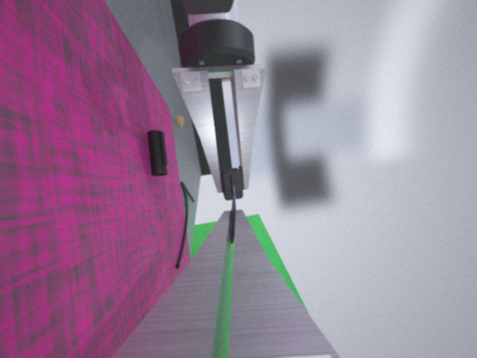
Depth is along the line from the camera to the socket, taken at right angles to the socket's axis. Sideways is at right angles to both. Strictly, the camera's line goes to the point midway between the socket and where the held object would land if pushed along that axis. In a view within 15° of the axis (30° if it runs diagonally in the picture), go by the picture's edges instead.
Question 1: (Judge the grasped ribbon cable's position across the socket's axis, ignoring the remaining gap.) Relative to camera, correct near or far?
Near
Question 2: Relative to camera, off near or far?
Far
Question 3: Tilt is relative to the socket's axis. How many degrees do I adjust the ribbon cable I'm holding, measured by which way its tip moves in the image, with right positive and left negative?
-10°
